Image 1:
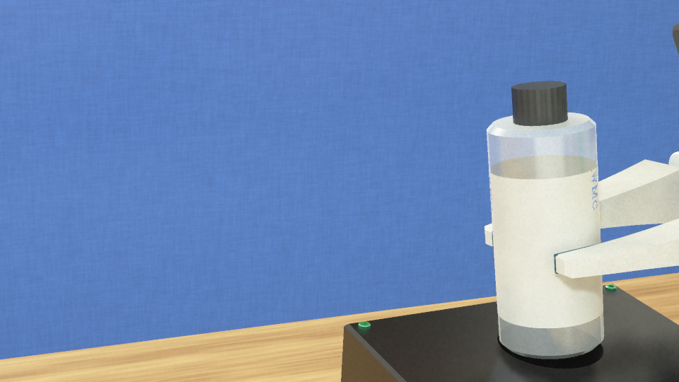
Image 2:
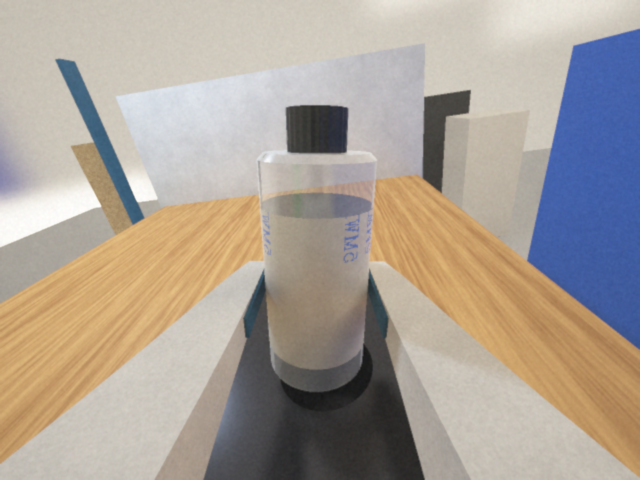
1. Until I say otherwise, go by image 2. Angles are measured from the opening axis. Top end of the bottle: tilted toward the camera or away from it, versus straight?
Away

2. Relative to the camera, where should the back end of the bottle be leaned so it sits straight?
Toward the camera

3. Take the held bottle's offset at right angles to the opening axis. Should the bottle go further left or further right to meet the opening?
right

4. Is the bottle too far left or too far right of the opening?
left

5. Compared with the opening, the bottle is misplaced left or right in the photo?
Left

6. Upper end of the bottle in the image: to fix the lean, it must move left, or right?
left

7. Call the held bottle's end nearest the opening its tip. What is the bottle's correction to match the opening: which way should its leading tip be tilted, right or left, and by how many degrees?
Right, 9 degrees

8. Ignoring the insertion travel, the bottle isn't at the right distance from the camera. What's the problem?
It's too far from the camera.

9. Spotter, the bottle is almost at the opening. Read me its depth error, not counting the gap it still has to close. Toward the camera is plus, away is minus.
-2.5 mm

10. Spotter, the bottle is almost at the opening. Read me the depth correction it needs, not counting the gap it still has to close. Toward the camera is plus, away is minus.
+2.5 mm
